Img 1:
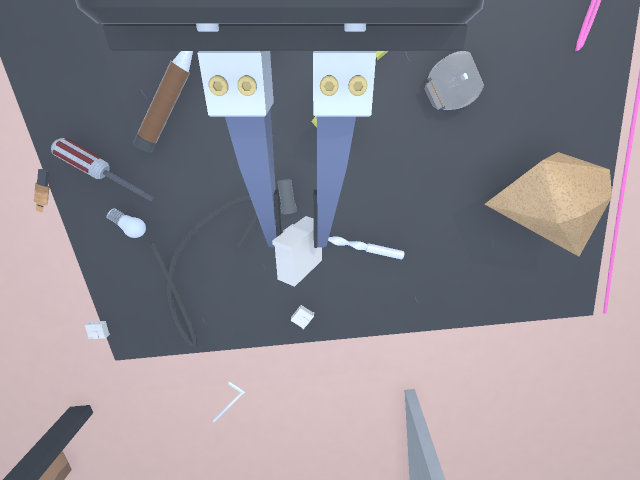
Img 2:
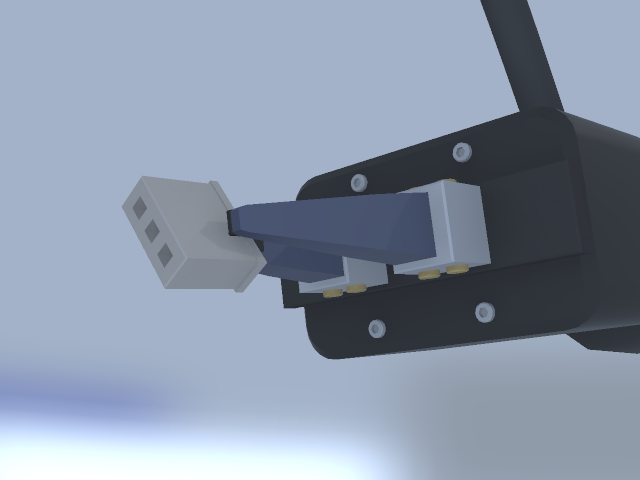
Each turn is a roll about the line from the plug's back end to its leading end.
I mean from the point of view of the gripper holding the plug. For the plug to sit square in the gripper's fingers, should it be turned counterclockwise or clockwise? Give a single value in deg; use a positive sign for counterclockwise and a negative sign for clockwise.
32
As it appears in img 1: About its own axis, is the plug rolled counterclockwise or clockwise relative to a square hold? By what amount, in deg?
Clockwise, 32°
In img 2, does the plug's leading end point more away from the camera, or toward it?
Toward
